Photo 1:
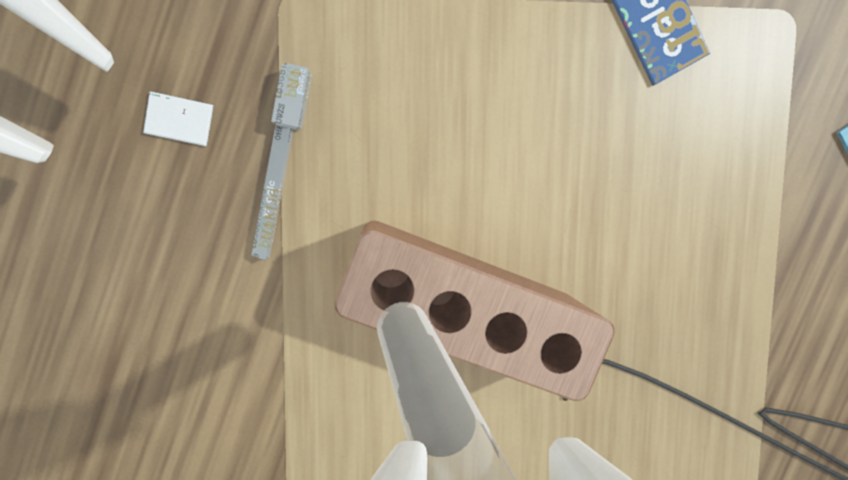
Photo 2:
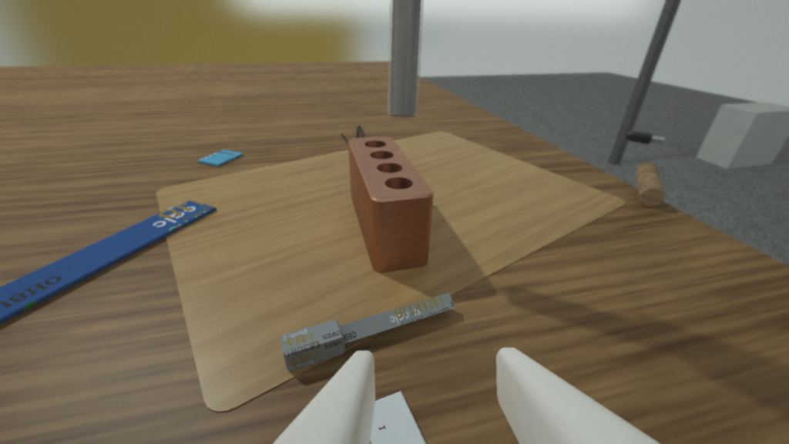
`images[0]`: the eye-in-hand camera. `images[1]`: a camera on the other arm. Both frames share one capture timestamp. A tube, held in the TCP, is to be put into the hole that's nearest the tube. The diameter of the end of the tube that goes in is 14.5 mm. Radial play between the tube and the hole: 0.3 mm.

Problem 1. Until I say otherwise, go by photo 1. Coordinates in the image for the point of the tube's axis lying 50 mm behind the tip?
(440, 417)
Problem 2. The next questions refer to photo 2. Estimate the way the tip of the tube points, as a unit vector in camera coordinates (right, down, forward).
[-0.03, 0.92, 0.39]
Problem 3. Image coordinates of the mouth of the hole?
(398, 183)
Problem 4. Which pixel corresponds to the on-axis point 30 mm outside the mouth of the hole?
(400, 126)
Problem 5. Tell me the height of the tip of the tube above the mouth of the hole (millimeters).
34.3 mm
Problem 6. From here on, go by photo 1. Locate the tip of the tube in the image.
(402, 325)
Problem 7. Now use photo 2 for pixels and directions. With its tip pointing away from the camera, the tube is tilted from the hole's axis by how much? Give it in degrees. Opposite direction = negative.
-8
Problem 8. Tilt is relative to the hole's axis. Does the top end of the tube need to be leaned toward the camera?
Yes
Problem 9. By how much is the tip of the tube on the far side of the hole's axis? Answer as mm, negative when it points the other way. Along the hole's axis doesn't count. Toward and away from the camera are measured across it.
3.4
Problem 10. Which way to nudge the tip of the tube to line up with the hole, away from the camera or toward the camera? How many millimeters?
toward, 3.4 mm
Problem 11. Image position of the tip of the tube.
(402, 115)
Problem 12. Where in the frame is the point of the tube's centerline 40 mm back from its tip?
(406, 21)
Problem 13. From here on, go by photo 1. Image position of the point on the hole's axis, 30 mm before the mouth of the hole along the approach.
(394, 312)
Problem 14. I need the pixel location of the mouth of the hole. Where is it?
(392, 290)
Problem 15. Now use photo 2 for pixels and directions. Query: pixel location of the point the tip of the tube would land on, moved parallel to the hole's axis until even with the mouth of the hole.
(400, 180)
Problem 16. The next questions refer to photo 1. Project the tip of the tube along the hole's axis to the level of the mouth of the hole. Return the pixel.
(398, 298)
